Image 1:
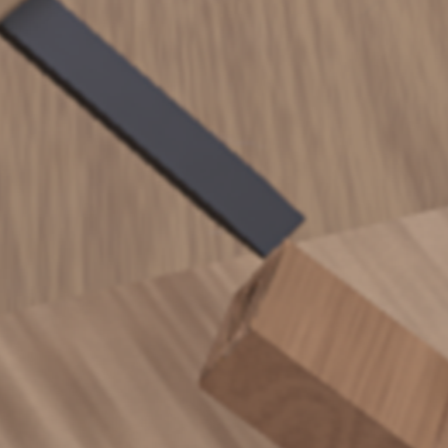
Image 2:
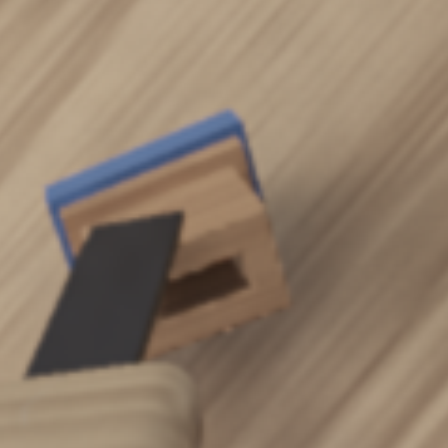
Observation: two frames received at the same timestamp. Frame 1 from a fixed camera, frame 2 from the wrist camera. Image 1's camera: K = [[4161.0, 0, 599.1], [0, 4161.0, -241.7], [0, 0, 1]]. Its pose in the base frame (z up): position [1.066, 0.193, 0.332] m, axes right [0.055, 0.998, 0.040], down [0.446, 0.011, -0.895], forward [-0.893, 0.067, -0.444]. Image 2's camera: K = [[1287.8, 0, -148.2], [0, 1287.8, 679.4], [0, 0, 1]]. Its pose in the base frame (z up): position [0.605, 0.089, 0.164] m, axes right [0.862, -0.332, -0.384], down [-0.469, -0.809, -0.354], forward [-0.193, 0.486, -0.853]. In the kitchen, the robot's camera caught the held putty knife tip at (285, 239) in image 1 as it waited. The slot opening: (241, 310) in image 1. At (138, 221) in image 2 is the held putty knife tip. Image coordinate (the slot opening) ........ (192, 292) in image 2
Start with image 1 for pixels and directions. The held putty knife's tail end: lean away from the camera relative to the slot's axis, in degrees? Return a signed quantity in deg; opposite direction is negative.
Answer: +15
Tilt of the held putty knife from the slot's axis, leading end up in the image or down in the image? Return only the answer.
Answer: down
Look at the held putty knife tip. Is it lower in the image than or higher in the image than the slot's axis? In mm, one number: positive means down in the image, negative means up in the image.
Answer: -10.2
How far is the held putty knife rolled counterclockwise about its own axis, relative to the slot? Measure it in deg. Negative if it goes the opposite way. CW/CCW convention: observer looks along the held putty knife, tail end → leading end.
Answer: -9
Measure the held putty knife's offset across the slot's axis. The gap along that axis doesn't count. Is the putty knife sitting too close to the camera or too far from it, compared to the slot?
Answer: Too close
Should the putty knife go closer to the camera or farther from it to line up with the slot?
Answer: Farther
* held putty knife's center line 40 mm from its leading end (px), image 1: (44, 30)
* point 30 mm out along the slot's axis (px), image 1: (48, 167)
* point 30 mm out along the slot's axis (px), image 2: (229, 371)
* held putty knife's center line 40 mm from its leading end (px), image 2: (74, 392)
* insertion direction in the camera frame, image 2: [0.11, -0.51, 0.85]
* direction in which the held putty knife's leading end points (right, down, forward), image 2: [0.30, -0.63, 0.71]
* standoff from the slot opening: 1.4 mm
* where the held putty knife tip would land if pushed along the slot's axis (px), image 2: (137, 219)
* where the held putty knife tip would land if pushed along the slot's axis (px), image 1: (294, 246)
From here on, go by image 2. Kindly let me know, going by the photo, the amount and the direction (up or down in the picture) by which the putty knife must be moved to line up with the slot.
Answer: Down, 7.9 mm
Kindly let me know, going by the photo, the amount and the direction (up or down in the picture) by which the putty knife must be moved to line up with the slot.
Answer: Down, 7.9 mm
